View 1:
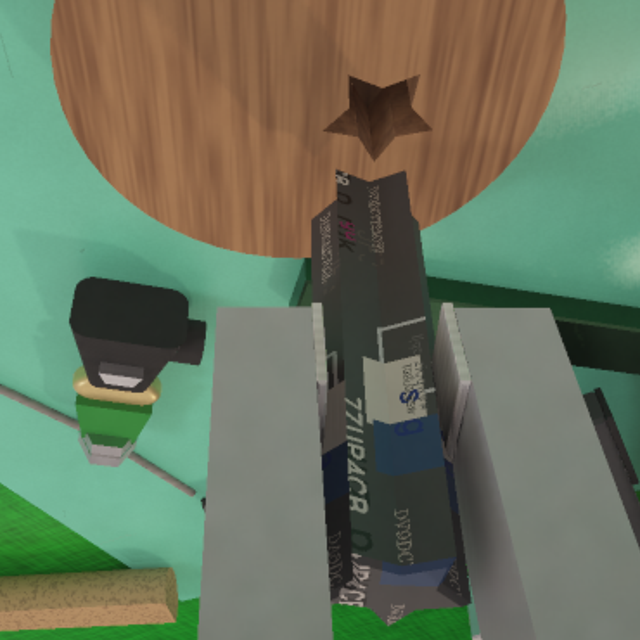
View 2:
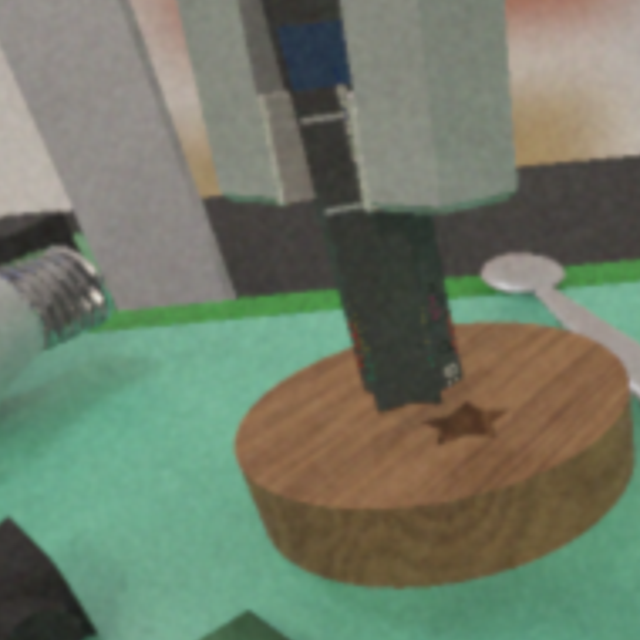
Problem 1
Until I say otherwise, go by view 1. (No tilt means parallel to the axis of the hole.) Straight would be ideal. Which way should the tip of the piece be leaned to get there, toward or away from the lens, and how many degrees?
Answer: Toward the lens, 3°

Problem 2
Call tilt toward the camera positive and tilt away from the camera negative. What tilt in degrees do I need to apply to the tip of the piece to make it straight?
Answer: +3°

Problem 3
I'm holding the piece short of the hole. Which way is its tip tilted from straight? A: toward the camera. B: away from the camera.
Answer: B

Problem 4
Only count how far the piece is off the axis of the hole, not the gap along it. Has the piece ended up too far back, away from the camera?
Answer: Yes

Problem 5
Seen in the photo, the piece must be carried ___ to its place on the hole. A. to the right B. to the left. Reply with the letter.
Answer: A

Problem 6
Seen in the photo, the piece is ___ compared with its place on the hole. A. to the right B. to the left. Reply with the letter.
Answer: B

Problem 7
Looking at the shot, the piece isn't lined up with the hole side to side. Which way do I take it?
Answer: Right
